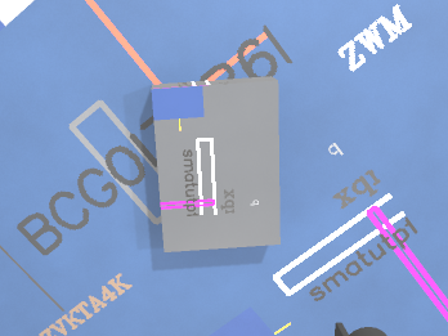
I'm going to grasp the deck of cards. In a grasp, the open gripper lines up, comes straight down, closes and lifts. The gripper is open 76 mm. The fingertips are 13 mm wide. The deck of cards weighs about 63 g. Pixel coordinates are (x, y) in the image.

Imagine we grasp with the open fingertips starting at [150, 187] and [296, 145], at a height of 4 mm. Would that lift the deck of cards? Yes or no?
Yes
